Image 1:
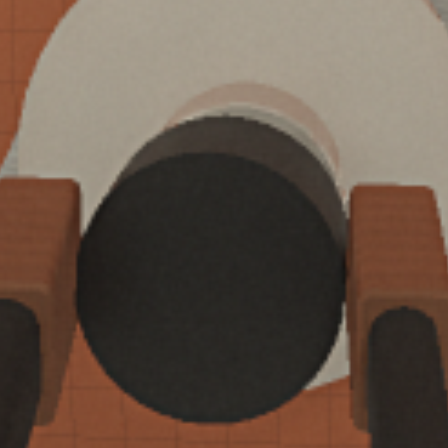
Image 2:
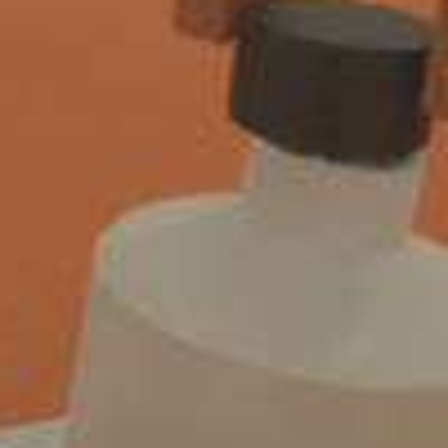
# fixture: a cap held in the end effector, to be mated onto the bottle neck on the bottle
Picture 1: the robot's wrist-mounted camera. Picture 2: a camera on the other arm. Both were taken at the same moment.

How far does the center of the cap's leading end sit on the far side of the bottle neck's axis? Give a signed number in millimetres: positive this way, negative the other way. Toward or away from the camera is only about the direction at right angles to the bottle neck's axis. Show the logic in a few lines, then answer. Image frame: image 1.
Image 1: leading end at (225, 238), bottle neck at (239, 208)
Image 2: leading end at (326, 124), bottle neck at (340, 139)
Let g be the gap along the axis, d the offset away from image 1's camera, and s the offset to the right in image 1
s ≈ -0.8 mm
In image 1 it looks 3.5 mm out along the axis: 0.29 g + 0.96 d + 0.01 s = 3.5
In image 2 it looks 1.6 mm out along the axis: 0.96 g - 0.24 d - 0.14 s = 1.6
Solving: g = 2.3 mm, d = 3.0 mm
Answer: +3.0

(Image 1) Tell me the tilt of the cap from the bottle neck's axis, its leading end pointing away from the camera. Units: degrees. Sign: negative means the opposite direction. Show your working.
If it were straight, the cap would be seen about 18° from end-on
It's seen about 20° from end-on
Its tail end leans 20 - 18 = 2° farther from the camera, so its leading end points closer to the camera
Answer: -2
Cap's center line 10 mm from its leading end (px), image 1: (214, 270)
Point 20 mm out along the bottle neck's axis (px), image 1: (226, 266)
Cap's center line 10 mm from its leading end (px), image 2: (338, 55)
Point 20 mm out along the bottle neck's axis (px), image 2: (370, 1)
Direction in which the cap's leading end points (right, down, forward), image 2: [-0.10, 0.94, 0.34]
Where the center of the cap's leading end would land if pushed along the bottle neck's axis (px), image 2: (323, 140)
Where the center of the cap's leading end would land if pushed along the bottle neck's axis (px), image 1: (227, 232)

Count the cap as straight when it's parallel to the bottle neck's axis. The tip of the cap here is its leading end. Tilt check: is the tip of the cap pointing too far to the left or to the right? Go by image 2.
right
